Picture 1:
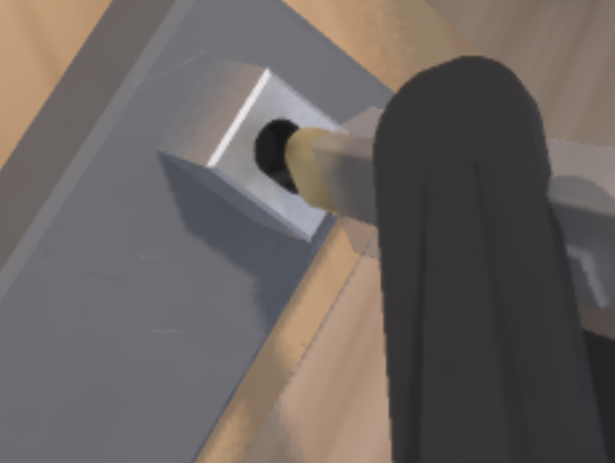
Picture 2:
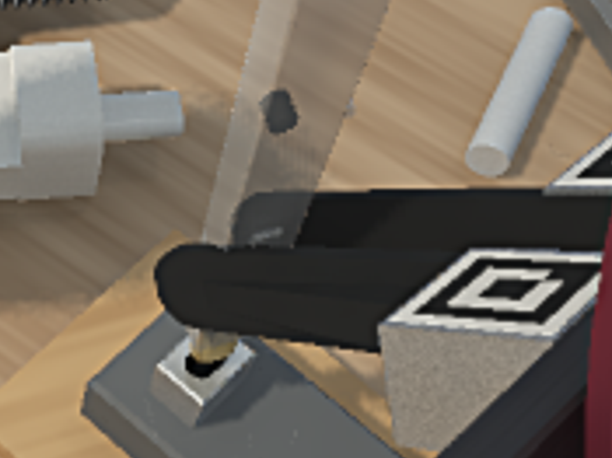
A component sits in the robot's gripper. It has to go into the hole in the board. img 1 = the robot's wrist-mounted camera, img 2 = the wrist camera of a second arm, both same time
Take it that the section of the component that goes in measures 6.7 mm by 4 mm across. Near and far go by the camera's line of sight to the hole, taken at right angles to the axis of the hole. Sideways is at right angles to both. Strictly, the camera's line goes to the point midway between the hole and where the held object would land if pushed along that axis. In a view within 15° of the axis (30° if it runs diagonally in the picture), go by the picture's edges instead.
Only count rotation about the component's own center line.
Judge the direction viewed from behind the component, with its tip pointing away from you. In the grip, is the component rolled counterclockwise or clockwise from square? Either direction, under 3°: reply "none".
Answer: Clockwise
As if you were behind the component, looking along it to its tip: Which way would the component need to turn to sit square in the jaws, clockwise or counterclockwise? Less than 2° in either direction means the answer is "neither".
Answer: Counterclockwise
